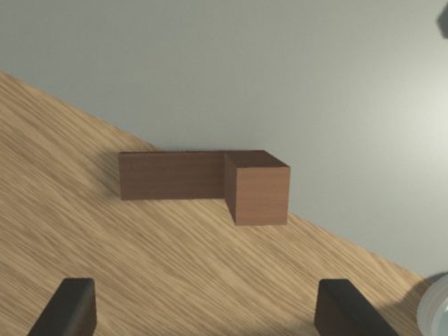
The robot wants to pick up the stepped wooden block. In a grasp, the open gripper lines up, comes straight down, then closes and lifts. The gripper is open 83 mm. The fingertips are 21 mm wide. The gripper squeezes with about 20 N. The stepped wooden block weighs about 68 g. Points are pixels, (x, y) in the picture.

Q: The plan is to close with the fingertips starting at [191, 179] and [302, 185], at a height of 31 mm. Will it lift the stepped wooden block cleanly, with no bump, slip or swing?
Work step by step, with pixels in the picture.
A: Way in: clear.
The fingers overlap it by 32 mm from their tips.
Width at the pads: 34 mm
Once gripped, the pads press on it head-on.
Weight: about 68 g
Center of mass: [228, 181], 16 mm horizontally from the middle of where it's gripped
The pads can hold that.
Answer: Yes.
